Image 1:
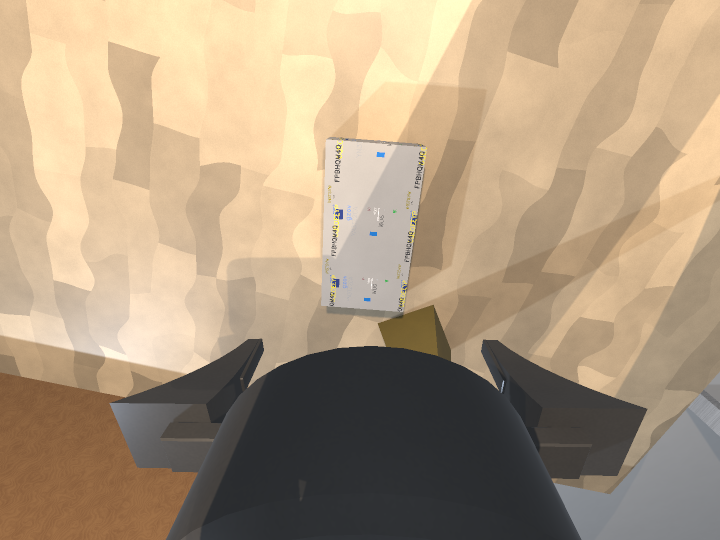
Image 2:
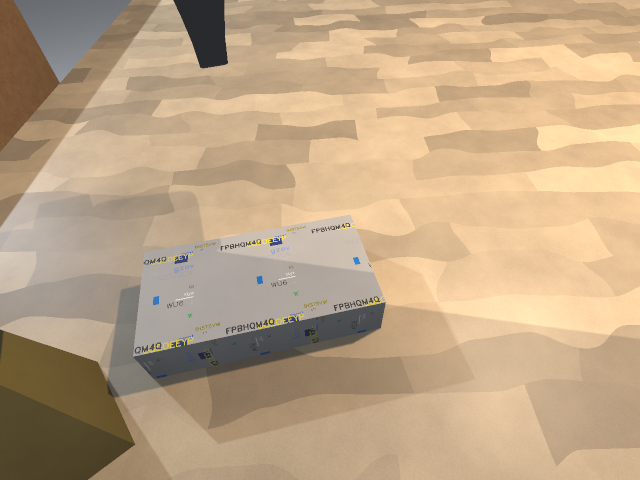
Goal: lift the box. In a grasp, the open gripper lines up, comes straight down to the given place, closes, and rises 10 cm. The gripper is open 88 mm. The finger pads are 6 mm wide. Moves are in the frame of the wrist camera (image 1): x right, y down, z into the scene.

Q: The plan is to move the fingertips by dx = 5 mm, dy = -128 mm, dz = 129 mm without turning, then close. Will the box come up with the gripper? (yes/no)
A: yes

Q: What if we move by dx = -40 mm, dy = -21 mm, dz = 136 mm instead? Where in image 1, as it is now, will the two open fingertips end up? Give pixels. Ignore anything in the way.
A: (262, 281) and (371, 281)

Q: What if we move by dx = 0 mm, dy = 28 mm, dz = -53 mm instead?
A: (202, 502) and (560, 509)
